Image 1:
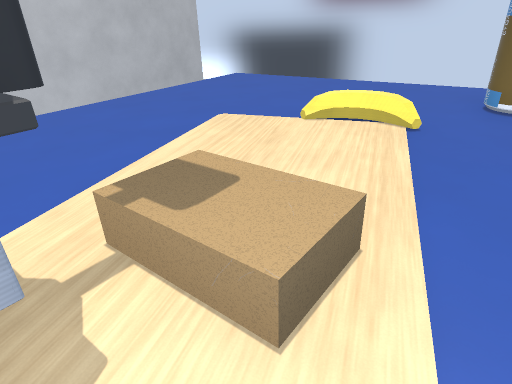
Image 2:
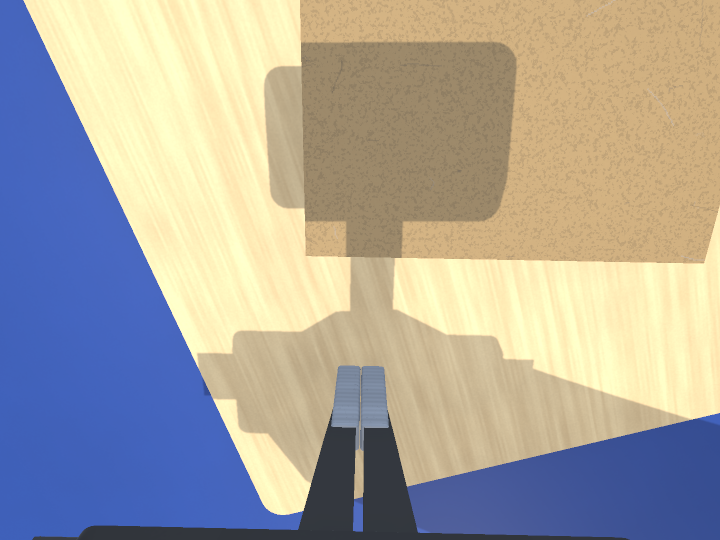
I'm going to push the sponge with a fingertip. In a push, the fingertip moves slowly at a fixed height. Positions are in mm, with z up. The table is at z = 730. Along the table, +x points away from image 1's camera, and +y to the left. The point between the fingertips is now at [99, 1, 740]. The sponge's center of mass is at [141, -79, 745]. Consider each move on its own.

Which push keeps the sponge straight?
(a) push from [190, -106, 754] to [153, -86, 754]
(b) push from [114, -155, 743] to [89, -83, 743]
(a)

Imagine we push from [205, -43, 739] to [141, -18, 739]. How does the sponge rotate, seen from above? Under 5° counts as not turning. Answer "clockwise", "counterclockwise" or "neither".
counterclockwise

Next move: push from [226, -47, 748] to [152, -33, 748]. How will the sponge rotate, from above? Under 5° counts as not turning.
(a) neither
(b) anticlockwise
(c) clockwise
b

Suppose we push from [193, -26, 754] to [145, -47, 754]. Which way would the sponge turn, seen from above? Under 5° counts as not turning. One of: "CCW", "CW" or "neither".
CCW

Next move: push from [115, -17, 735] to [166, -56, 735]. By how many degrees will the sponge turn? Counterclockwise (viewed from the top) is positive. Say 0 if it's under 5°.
-30

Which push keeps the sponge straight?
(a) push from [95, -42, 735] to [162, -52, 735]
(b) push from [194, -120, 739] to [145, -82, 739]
(b)

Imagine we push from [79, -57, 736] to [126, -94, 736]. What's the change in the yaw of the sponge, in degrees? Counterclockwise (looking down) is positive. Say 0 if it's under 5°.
20

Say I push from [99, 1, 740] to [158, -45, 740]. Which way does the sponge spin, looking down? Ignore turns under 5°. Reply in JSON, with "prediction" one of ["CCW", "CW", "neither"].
{"prediction": "CW"}

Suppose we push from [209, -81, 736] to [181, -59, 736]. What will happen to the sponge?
It slides, and turns counterclockwise by about 15° (seen from above).

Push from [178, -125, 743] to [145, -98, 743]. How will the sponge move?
It slides, and turns clockwise by about 5° (seen from above).
